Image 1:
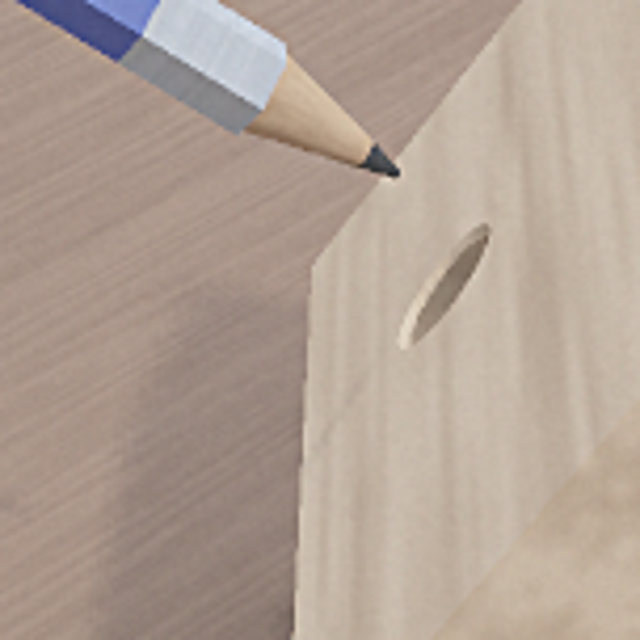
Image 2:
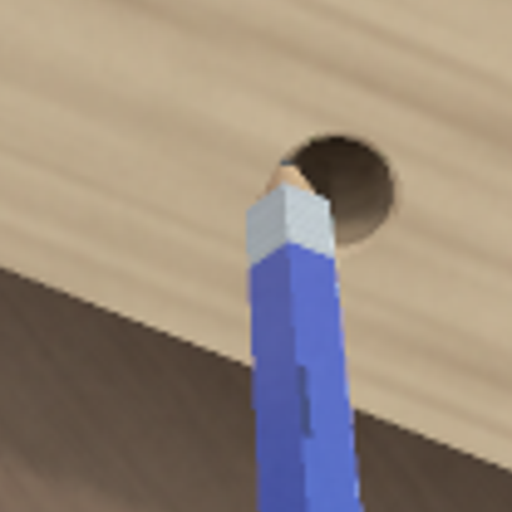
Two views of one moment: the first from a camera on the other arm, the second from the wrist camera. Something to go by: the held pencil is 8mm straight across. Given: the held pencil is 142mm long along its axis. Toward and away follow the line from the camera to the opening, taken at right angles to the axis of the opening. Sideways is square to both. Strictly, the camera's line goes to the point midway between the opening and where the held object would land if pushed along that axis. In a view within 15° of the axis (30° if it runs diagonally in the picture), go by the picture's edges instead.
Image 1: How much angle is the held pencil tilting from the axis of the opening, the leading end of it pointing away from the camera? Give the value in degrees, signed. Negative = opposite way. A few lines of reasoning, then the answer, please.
Leading end at (398, 174)
20 mm back along its center line: (184, 42)
If it were straight, that would be at (192, 24)
The difference has a component of 2.5 px toward the camera
At about 1.92 px/mm, that's 2.5 / 1.92 = 1.3 mm
Its tail end leans asin(1.3 / 20) = 4° that way, so its leading end points away from the camera
So: 4
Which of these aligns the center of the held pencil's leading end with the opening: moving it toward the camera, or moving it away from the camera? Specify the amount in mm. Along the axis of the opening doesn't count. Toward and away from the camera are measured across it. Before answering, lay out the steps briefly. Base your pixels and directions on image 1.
Image 1: leading end at (398, 174), opening at (443, 286)
Image 2: leading end at (285, 162), opening at (336, 194)
Let g be the gap along the axis, d the offset away from image 1's camera, and s the offset downward in image 1
s ≈ -4.9 mm
In image 1 it looks 8.0 mm out along the axis: 0.97 g + 0.24 d = 8.0
In image 2 it looks -4.5 mm across the axis (right is positive): -1.0 d - 0.08 s = -4.5
Solving: g = 7.0 mm, d = 4.9 mm
So: Toward, 4.9 mm
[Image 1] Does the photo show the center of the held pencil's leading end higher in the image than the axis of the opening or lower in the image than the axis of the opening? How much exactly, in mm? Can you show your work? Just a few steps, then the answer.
Leading end at (398, 174), opening at (443, 286)
Gap along the axis ≈ 7.0 mm
Pushed straight in, it lands at (468, 225)
Its miss has a component of 63.9 px up in the image
Scale that way ≈ 13.01 px/mm
Offset = 63.9 / 13.01 = 4.9 mm
So: Higher, 4.9 mm
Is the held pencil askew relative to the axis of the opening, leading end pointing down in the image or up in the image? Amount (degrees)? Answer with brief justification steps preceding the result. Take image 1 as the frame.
Leading end at (398, 174)
20 mm back along its center line: (184, 42)
If it were straight, that would be at (192, 24)
The difference has a component of 19.2 px down in the image
At about 13.31 px/mm, that's 19.2 / 13.31 = 1.4 mm
Its tail end leans asin(1.4 / 20) = 4° that way, so its leading end points up in the image
So: Up, 4°
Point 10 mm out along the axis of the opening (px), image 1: (341, 213)
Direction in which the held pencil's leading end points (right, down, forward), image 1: [0.84, 0.43, 0.32]
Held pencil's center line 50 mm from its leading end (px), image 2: (306, 445)
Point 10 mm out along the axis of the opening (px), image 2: (335, 235)
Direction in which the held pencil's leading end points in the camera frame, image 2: [-0.06, -0.63, 0.78]
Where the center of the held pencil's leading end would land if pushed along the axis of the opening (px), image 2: (287, 135)
